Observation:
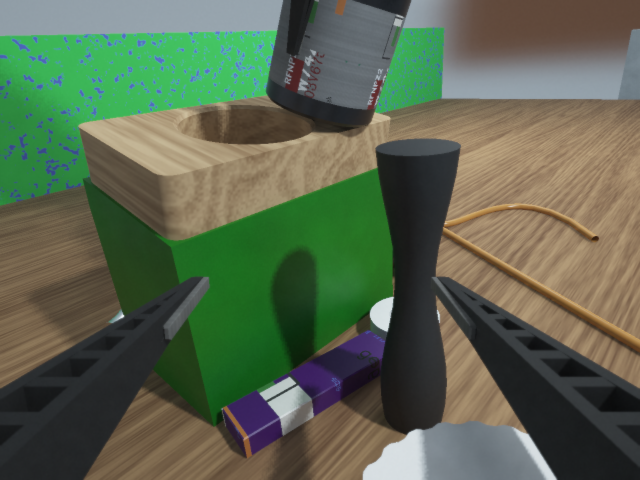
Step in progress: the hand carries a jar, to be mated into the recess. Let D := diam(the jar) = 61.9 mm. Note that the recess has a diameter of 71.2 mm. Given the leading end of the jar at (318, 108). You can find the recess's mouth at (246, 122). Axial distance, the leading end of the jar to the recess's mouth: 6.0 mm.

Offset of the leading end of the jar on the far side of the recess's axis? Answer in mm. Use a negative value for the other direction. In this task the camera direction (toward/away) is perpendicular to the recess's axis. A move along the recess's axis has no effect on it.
13

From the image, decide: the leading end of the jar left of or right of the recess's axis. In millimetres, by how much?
40 mm right

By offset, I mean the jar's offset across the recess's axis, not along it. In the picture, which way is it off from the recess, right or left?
right

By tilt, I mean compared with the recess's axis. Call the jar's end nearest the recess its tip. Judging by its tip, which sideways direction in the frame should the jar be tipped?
Right

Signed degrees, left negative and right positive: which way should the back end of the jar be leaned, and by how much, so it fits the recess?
-11.7°
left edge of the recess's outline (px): (178, 119)
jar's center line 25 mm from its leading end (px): (330, 62)
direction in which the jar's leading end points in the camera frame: [-0.26, 0.83, 0.49]
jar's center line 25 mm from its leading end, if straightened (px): (321, 60)
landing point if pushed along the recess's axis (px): (318, 118)
